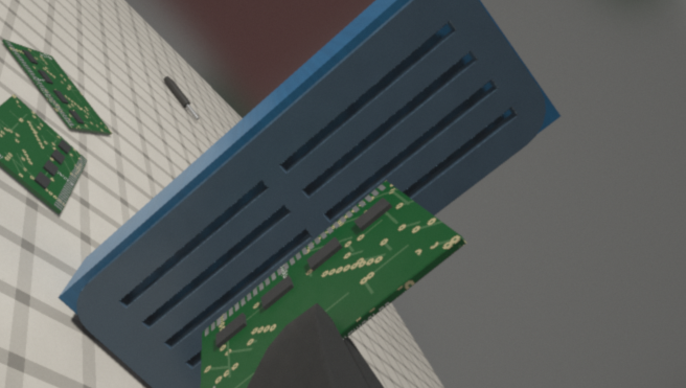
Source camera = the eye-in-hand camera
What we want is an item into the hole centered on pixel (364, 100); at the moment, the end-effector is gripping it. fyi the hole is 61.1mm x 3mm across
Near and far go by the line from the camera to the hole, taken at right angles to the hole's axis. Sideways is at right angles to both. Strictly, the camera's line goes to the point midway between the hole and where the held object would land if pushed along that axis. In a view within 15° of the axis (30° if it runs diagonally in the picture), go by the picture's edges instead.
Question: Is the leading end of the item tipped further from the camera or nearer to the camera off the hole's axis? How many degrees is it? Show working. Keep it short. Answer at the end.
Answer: Leading end at (293, 260)
20 mm back along its center line: (306, 292)
If it were straight, that would be at (299, 297)
The difference has a component of 1.9 px nearer to the camera
At about 4.18 px/mm, that's 1.9 / 4.18 = 0.5 mm
Its back end leans asin(0.5 / 20) = 1° that way, so its leading end points further from the camera
So: 1 degree further

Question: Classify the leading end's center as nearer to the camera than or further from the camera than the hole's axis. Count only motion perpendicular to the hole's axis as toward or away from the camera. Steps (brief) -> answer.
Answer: Leading end at (293, 260), hole at (364, 100)
Gap along the axis ≈ 34.2 mm
Pushed straight in, it lands at (286, 214)
Its miss has a component of 69.2 px further from the camera
Scale that way ≈ 3.26 px/mm
Offset = 69.2 / 3.26 = 21.2 mm
So: further

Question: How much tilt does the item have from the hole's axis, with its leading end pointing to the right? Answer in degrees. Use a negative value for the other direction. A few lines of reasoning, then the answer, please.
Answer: Leading end at (293, 260)
20 mm back along its center line: (306, 292)
If it were straight, that would be at (299, 297)
The difference has a component of 8.7 px to the right
At about 4.58 px/mm, that's 8.7 / 4.58 = 1.9 mm
Its back end leans asin(1.9 / 20) = 5° that way, so its leading end points to the left
So: -5

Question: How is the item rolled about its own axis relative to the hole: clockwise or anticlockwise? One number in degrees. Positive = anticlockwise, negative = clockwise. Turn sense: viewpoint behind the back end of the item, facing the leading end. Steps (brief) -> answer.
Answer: Across its leading end, its midline runs from (207, 331) to (384, 185)
Matched to the hole, that would run from (208, 332) to (383, 183)
So it's rolled about 1° clockwise
So: -1

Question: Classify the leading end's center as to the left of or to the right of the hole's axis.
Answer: left

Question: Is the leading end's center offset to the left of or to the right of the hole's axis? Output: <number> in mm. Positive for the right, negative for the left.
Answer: -34.8

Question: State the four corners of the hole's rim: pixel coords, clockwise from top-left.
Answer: (280, 165), (449, 21), (456, 30), (286, 172)

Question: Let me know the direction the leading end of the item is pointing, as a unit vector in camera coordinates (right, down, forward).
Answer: [-0.08, -0.28, 0.96]
